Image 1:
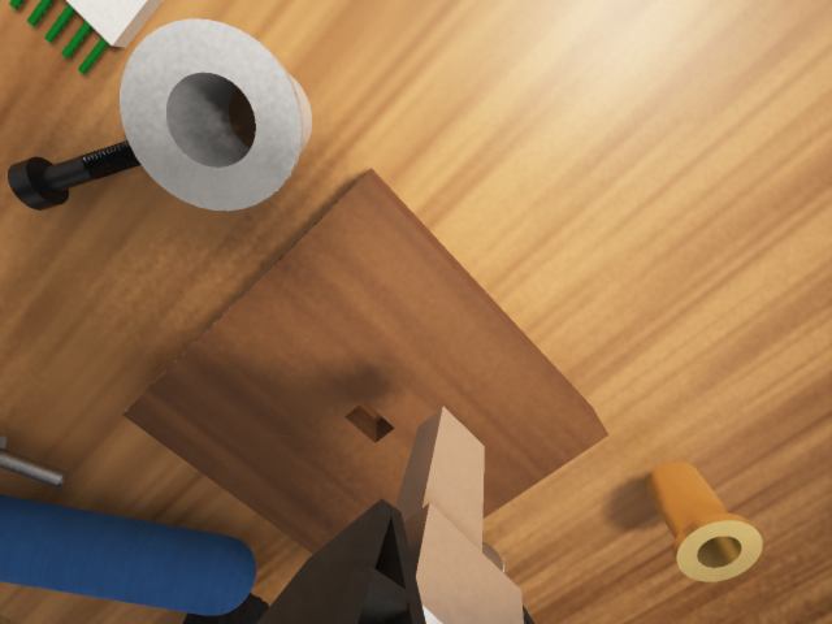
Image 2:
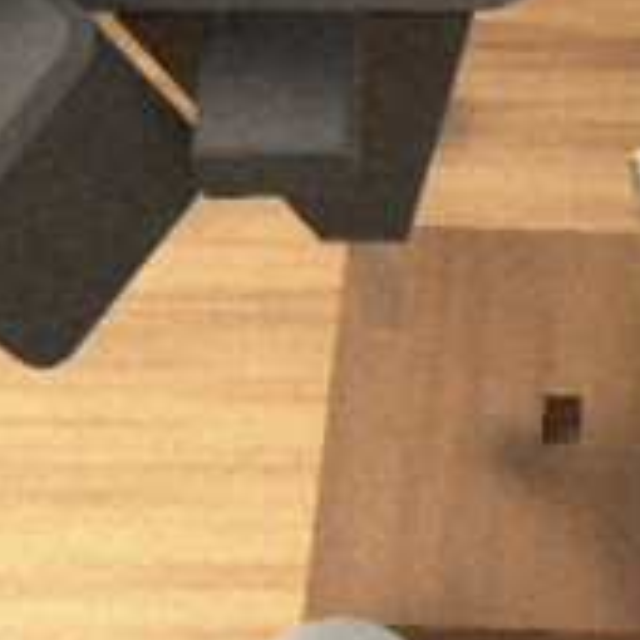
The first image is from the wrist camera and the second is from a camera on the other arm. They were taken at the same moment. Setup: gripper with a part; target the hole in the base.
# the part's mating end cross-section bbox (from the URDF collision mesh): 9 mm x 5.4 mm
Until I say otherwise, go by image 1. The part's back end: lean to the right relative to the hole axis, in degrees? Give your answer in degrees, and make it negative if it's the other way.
-9
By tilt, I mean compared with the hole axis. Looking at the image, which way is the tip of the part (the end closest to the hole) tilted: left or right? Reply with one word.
right
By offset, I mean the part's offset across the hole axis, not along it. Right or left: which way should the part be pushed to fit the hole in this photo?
It should be pushed to the left.
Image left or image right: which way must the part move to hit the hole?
Image left
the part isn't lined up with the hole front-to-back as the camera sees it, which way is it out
forward, toward the camera
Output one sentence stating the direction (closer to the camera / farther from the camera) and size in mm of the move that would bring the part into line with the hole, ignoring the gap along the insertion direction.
Move it 19.7 mm farther from the camera.
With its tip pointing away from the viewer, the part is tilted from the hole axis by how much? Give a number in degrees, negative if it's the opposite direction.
7
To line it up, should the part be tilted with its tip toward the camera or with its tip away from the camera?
Tilt it 7° with its tip toward the camera.
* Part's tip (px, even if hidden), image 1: x=451, y=435
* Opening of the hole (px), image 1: x=369, y=422
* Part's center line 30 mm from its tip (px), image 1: x=427, y=591
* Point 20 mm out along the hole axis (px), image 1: x=360, y=485
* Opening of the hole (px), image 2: x=562, y=419
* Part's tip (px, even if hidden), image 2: x=384, y=299
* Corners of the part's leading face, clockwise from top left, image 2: x=369, y=274, x=400, y=274, x=400, y=325, x=368, y=325
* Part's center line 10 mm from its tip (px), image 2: x=376, y=260
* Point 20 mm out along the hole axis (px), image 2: x=558, y=334
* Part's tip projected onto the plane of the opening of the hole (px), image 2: x=407, y=431
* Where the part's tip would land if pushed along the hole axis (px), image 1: x=442, y=347
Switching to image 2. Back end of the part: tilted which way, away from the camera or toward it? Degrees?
Toward the camera, 11°
